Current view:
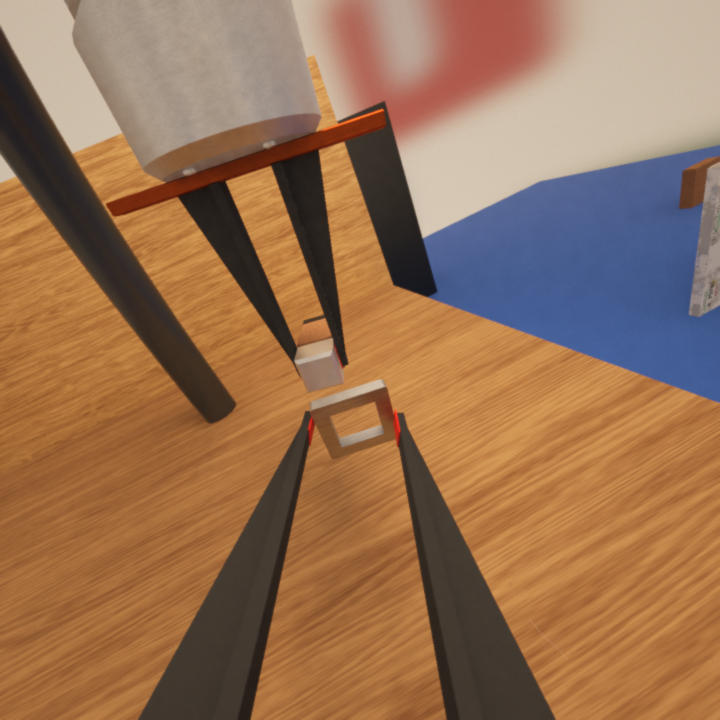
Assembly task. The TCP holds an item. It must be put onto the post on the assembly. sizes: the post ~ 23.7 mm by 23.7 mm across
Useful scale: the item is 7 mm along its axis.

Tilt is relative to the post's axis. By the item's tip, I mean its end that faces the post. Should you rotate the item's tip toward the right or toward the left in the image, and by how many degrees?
Toward the right, 8°
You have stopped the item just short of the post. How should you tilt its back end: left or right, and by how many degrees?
Left, 8°
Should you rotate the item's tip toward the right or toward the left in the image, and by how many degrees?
Toward the right, 8°
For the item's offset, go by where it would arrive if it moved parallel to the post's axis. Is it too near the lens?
No
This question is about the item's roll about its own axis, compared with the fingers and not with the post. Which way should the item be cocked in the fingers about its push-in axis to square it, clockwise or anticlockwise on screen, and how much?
clockwise, 15°
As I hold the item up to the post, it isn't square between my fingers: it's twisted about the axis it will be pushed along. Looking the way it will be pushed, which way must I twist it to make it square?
Clockwise
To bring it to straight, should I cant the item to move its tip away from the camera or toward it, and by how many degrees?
Tip away from the camera, 6°
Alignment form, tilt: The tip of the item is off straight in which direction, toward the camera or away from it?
The tip is off straight by 6° toward the camera.
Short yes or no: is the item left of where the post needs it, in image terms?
No
